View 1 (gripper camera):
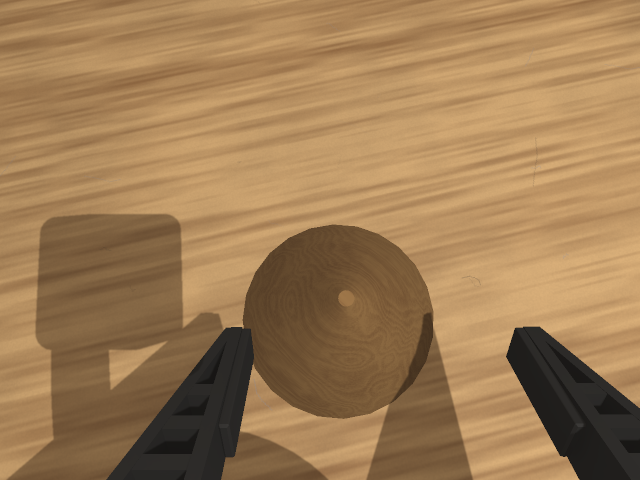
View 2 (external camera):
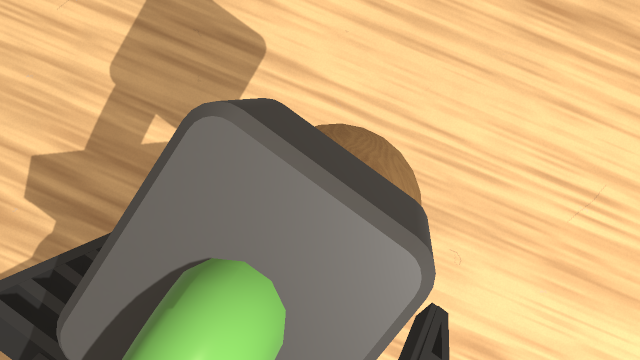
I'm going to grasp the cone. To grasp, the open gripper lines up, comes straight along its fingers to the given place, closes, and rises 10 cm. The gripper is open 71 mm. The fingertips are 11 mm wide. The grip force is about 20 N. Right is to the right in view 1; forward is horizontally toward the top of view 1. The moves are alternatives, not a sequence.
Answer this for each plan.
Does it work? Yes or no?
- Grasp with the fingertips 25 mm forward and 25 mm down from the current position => No
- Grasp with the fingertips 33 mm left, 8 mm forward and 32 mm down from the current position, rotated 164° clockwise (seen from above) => No
